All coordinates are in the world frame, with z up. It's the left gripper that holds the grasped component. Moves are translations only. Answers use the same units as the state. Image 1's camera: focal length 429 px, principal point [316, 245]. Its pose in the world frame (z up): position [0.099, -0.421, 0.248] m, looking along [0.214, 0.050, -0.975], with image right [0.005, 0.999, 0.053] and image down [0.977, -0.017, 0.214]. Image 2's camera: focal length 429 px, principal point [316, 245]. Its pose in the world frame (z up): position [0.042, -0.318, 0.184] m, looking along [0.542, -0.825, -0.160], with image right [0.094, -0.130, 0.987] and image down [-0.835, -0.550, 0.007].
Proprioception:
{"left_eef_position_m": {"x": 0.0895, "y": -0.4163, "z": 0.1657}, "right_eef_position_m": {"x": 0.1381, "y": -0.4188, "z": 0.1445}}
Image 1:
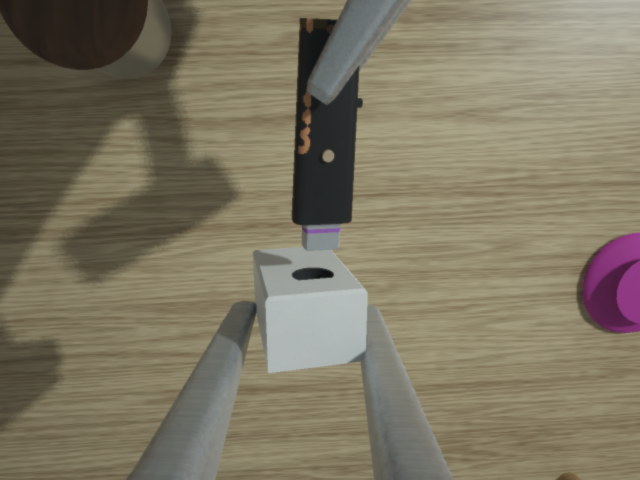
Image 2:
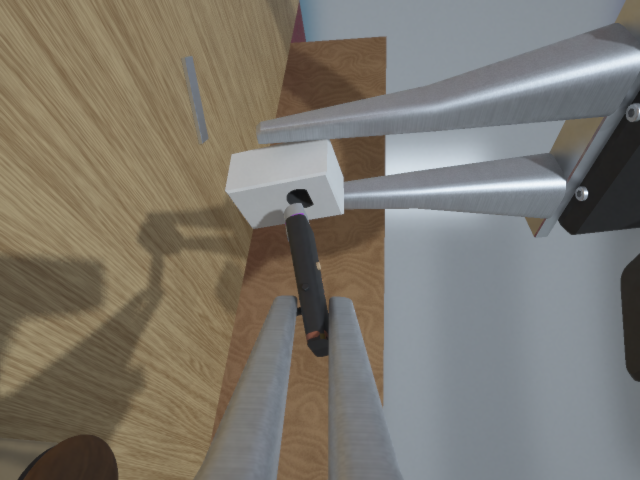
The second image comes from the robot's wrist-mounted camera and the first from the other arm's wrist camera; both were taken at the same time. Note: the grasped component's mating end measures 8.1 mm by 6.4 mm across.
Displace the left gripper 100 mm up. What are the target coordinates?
{"x": 0.0895, "y": -0.4163, "z": 0.2657}
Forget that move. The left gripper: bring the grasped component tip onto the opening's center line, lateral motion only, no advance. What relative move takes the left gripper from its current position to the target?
{"x": 0.0001, "y": -0.0017, "z": 0.0007}
